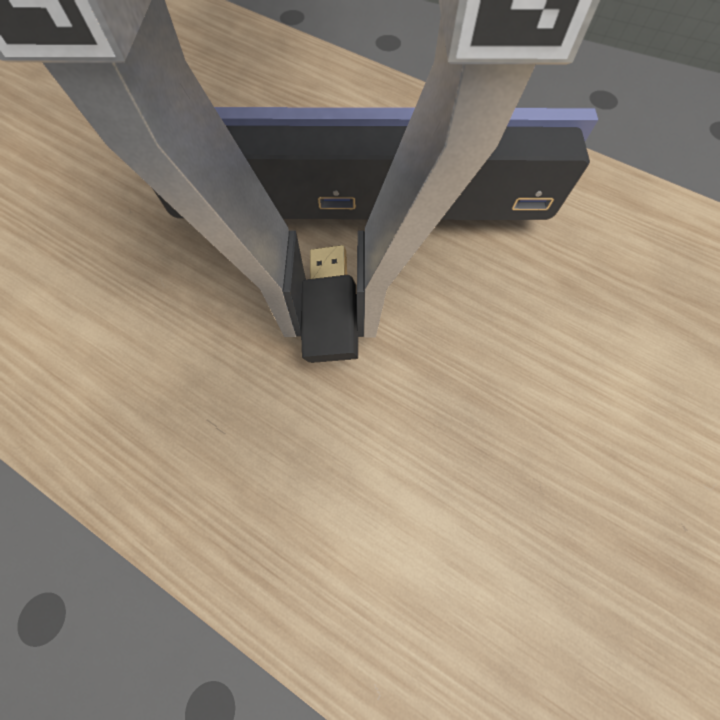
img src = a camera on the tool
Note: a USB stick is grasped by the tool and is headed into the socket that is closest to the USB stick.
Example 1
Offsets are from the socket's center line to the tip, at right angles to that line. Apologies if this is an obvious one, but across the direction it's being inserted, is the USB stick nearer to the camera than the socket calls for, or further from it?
nearer
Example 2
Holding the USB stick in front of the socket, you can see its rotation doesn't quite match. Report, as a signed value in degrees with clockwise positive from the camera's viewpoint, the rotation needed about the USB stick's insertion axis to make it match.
+11 degrees
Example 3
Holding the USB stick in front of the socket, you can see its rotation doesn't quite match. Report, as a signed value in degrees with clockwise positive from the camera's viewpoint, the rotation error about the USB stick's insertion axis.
-11 degrees
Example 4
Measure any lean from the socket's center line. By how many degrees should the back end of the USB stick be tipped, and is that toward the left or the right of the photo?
3°, toward the left.
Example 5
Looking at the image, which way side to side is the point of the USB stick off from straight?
Left
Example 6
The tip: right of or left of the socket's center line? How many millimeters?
2 mm left
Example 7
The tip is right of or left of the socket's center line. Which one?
left
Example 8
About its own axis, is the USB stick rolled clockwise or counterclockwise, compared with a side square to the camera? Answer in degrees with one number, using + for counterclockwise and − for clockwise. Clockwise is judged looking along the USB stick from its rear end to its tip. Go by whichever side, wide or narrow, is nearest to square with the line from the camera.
+15
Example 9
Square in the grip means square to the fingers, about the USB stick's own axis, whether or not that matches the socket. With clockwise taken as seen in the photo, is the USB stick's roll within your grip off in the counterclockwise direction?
Yes
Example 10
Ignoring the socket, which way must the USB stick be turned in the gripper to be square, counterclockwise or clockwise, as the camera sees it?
It must be turned clockwise in the gripper.
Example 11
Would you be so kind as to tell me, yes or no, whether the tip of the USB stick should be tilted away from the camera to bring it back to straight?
Yes
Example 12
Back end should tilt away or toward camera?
toward
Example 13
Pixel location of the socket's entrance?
[336, 203]
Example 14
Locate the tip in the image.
[328, 250]
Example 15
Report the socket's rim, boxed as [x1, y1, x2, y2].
[319, 198, 353, 208]
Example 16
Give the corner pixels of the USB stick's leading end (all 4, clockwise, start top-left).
[309, 249], [343, 244], [346, 250], [313, 255]
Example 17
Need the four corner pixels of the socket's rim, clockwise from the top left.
[319, 198], [353, 198], [353, 208], [320, 207]
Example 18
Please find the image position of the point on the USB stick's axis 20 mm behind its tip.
[329, 304]
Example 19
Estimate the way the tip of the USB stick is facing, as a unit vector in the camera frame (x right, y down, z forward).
[-0.04, -0.97, 0.23]
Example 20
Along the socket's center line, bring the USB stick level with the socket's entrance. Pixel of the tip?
[330, 200]
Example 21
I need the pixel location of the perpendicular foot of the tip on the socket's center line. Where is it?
[335, 252]
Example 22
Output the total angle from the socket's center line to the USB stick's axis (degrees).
8
